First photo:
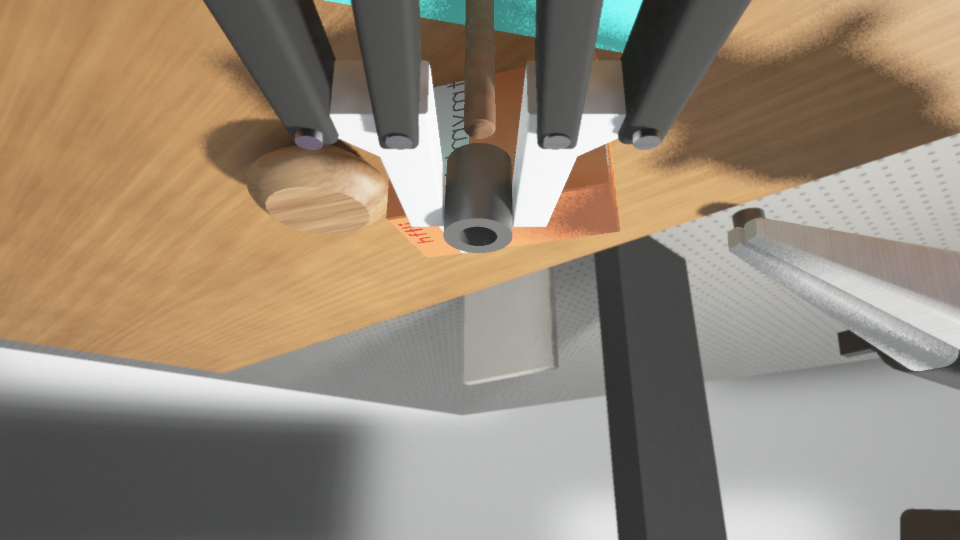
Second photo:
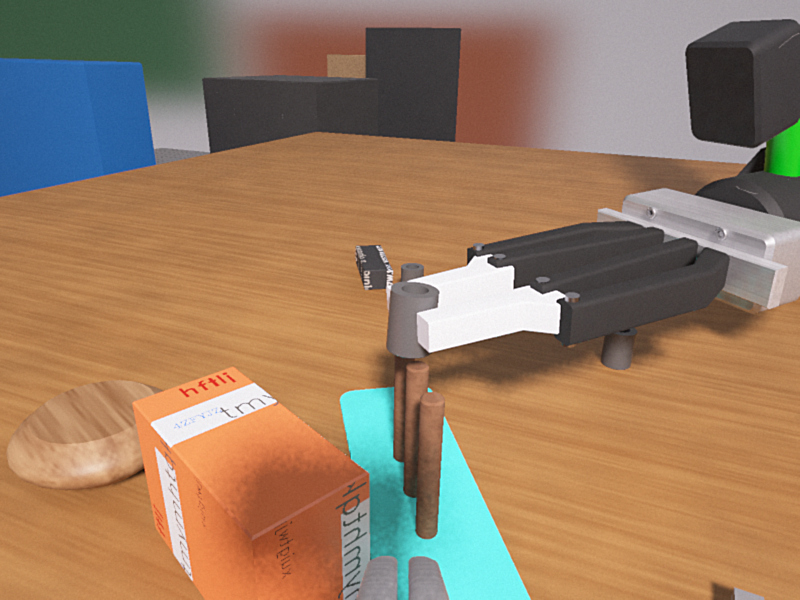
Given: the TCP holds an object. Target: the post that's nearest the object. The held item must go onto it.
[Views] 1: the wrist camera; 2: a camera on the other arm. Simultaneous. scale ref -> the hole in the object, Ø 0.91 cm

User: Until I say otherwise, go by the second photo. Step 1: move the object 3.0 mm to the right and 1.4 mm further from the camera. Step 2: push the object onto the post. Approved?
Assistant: Not yet. Tilt the object's rear end 3° to the left and 3° nearer to the camera, pivoting on its leading end. Then make that move, and slide it straight on.
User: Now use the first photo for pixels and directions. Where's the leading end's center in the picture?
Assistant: (479,163)
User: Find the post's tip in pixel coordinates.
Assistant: (479,131)
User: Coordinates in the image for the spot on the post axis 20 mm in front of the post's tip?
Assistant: (479,201)
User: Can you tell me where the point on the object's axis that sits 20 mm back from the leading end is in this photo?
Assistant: (478,231)
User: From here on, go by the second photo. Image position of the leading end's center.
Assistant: (409,348)
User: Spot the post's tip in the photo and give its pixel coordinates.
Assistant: (417,365)
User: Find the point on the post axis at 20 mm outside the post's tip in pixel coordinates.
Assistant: (419,312)
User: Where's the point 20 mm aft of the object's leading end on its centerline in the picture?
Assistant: (414,293)
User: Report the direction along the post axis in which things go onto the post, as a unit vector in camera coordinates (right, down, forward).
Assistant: [-0.02, 0.92, 0.38]
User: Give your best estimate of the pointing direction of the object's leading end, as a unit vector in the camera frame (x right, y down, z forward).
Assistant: [-0.08, 0.94, 0.34]
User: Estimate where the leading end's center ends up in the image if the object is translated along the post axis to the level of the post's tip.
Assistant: (409,366)
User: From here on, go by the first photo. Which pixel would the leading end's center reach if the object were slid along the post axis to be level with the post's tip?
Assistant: (479,138)
